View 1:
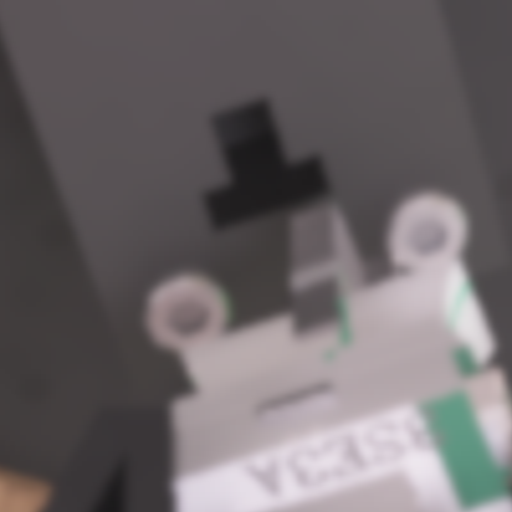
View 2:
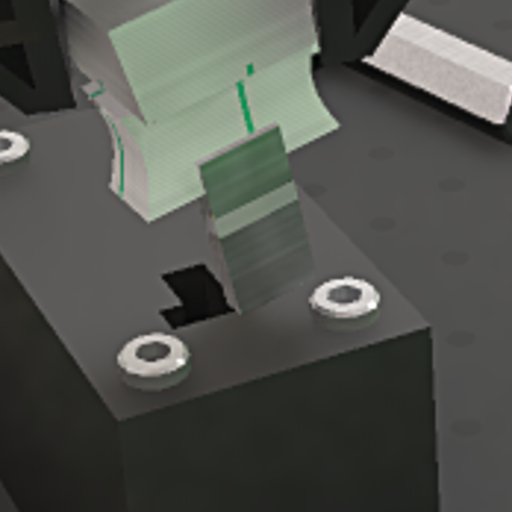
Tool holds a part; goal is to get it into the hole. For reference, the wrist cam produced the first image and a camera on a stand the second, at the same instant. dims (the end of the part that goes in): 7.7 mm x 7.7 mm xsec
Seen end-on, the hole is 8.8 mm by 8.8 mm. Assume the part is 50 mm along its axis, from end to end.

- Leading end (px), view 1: (332, 252)
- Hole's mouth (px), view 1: (255, 160)
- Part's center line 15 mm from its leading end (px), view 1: (337, 370)
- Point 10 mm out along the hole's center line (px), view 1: (278, 225)
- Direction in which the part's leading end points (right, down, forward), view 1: [0.08, -0.29, 0.95]
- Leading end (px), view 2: (258, 278)
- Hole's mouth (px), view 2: (200, 292)
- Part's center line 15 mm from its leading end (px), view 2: (219, 134)
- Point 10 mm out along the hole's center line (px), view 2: (191, 194)
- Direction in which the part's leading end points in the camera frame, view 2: [0.22, 0.84, 0.49]
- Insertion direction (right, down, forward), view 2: [0.08, 0.89, 0.46]
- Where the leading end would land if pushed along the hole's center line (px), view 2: (261, 318)
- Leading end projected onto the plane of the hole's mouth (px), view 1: (321, 225)

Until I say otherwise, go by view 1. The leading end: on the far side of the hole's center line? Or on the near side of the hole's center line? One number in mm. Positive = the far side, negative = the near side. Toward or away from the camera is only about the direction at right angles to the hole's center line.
+6.7

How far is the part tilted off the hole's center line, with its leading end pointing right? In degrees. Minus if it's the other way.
+9

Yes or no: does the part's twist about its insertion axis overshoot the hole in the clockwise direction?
No

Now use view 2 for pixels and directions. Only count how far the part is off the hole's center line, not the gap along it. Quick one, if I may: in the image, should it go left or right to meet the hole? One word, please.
left

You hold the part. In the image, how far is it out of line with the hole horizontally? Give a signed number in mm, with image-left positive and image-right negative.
-5.1 mm
